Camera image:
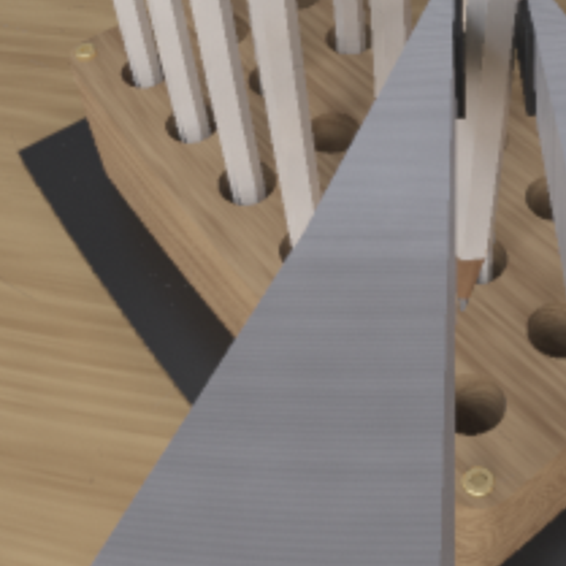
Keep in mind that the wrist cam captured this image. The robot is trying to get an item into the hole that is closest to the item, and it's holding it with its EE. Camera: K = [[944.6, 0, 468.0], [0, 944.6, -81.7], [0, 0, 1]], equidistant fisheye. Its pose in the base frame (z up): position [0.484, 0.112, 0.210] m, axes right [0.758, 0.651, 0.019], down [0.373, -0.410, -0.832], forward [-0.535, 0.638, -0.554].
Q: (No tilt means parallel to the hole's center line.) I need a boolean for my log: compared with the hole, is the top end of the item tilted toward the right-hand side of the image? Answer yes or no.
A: yes
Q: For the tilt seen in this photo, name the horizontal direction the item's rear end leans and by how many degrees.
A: Right, 3°
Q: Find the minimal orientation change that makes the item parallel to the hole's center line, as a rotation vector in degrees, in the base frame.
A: [7, 2, 0]
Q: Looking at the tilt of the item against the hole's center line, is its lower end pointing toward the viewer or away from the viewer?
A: toward
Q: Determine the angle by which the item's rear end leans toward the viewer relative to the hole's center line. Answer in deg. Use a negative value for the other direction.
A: -7
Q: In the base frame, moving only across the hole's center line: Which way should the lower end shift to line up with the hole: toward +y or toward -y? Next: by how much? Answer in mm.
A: -y, 3.9 mm
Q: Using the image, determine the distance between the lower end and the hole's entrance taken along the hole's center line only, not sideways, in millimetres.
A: 22.7 mm
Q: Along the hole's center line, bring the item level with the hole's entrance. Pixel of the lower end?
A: (460, 373)
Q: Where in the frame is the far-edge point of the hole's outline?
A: (470, 373)
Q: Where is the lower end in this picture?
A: (462, 310)
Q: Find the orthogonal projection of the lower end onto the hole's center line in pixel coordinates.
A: (472, 343)
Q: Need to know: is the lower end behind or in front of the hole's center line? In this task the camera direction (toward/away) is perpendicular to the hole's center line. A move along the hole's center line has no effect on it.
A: behind
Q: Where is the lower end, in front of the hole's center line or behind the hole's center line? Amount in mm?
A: behind, 6.6 mm
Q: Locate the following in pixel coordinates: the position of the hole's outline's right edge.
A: (506, 404)
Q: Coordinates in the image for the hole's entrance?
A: (469, 404)
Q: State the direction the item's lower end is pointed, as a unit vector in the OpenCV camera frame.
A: [-0.07, 0.89, 0.45]
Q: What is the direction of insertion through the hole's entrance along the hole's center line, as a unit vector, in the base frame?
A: [0.00, 0.00, -1.00]
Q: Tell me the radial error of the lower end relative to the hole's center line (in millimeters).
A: 6.9 mm
